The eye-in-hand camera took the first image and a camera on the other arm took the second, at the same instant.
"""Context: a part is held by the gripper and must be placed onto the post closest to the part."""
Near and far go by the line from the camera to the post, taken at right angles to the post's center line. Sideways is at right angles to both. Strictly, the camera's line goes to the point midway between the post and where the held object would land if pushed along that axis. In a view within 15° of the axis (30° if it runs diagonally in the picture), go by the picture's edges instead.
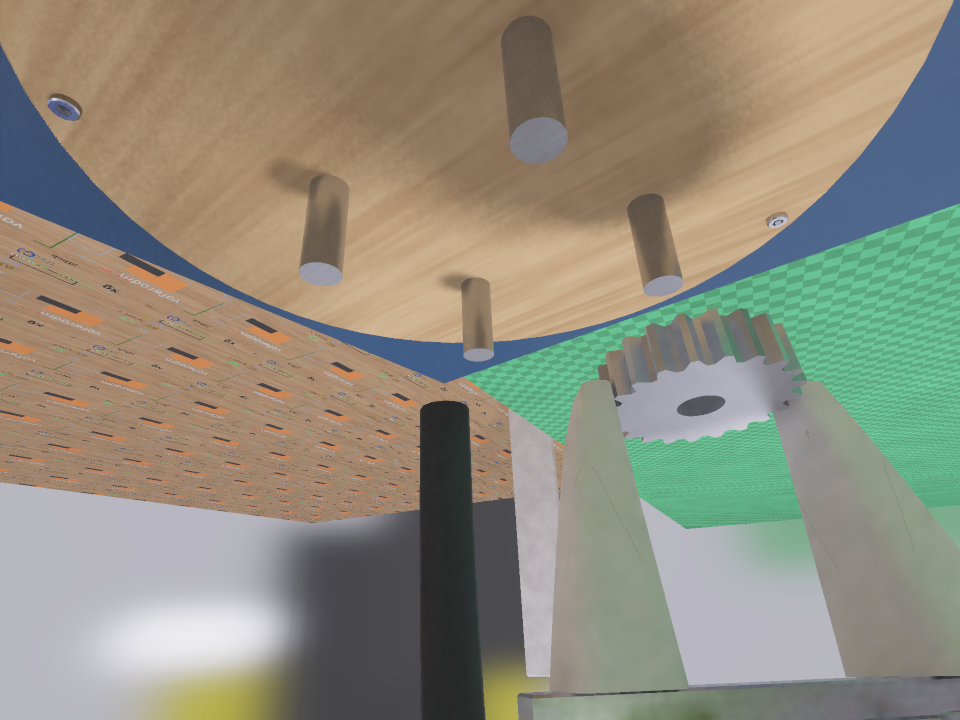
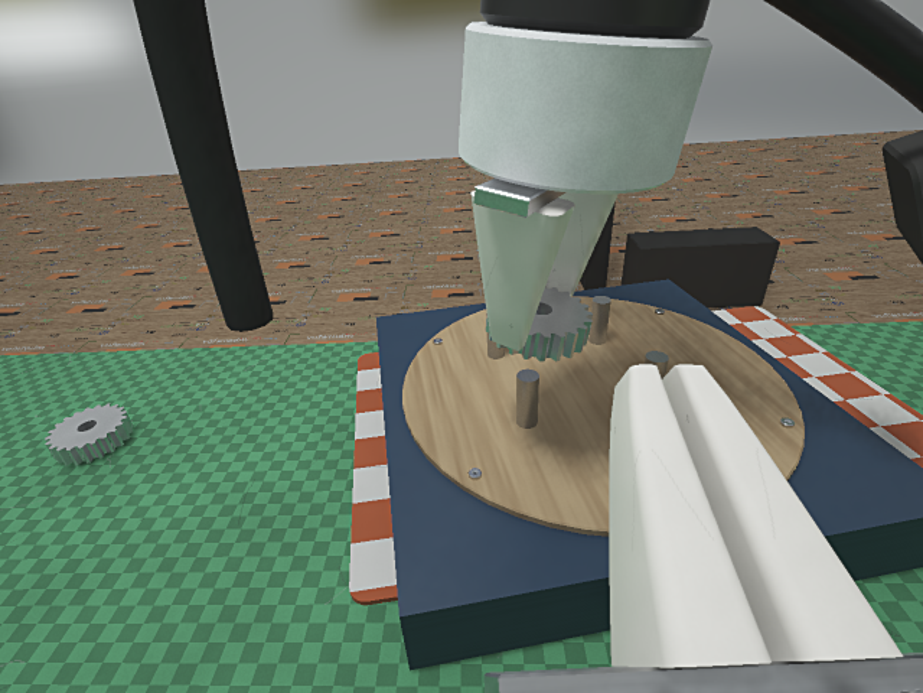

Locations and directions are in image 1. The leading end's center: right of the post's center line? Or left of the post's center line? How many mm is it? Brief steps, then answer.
Leading end at (687, 363), post at (663, 286)
Gap along the axis ≈ 25.5 mm
Pushed straight on, it lands at (668, 279)
Its miss has a component of 6.6 px right
Scale that way ≈ 3.81 px/mm
Offset = 6.6 / 3.81 = 1.7 mm
So: right, 1.7 mm
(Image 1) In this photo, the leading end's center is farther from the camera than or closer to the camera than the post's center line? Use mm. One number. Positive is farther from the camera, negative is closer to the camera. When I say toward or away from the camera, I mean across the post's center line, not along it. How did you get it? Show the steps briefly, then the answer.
Image 1: leading end at (687, 363), post at (663, 286)
Image 2: leading end at (535, 331), post at (527, 375)
Let g be the gap along the axis, d the offset away from image 1's camera, and s the offset to the right in image 1
s ≈ 1.7 mm
In image 1 it looks 20.7 mm out along the axis: 0.87 g + 0.5 d = 20.7
In image 2 it looks 3.0 mm across the axis (right is positive): -1.0 d + 0.07 s = 3.0
Solving: g = 25.4 mm, d = -2.9 mm
So: -2.9
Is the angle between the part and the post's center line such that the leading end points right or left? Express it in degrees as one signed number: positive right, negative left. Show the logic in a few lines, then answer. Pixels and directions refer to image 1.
Leading end at (687, 363)
10 mm back along its center line: (698, 397)
If it were straight, that would be at (696, 399)
The difference has a component of 2.1 px right
At about 4.34 px/mm, that's 2.1 / 4.34 = 0.5 mm
Its back end leans asin(0.5 / 10) = 3° that way, so its leading end points left
So: -3
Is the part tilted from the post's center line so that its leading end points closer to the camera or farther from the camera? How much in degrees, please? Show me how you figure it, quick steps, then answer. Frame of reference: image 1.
If it were straight, the part would be seen about 69° from end-on
It's seen about 62° from end-on
Its back end leans 69 - 62 = 7° closer to the camera, so its leading end points farther from the camera
So: farther, 7°
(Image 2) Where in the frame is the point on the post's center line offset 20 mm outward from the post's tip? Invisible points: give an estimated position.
(528, 340)
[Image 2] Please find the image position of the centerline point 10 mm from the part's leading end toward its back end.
(539, 313)
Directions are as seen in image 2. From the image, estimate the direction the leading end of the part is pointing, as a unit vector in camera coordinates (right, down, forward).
[-0.05, 0.82, 0.57]
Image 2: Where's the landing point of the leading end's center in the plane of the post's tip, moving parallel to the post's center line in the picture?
(534, 377)
